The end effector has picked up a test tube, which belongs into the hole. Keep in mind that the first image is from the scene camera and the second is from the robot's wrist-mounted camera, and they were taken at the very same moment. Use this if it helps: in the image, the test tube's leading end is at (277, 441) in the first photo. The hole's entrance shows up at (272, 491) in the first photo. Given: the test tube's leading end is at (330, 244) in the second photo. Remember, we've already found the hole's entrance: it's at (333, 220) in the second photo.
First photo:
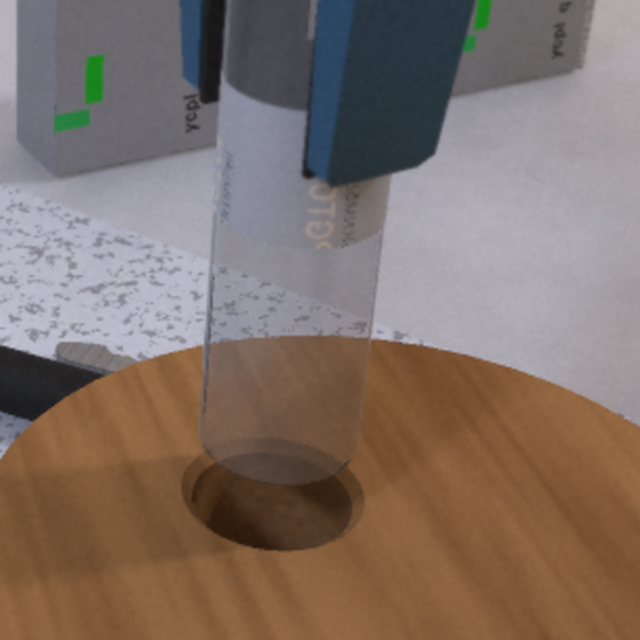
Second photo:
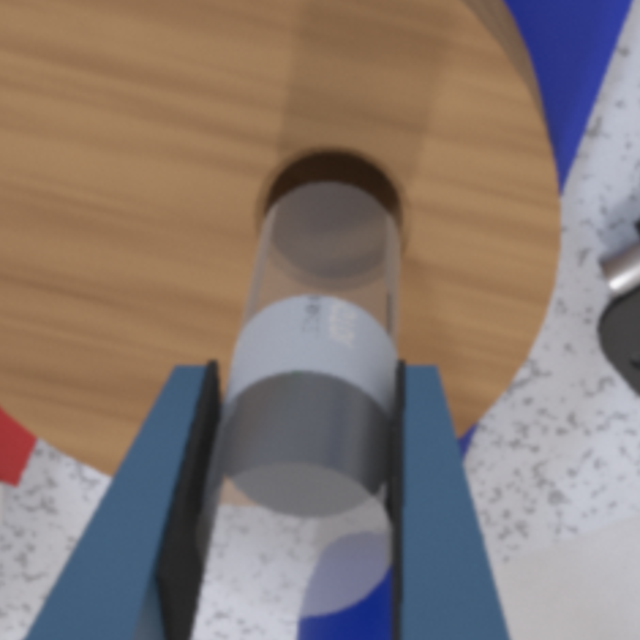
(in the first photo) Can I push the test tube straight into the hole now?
Yes. It's lined up and straight, so push it straight in.
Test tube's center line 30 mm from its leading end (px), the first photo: (297, 229)
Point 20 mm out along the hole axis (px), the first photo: (284, 358)
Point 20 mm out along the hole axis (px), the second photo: (325, 286)
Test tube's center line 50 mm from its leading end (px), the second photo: (305, 449)
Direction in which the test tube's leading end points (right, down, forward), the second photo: [0.00, -0.57, 0.82]
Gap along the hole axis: 7.8 mm
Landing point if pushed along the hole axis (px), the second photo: (333, 220)
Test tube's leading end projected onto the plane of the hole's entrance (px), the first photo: (272, 491)
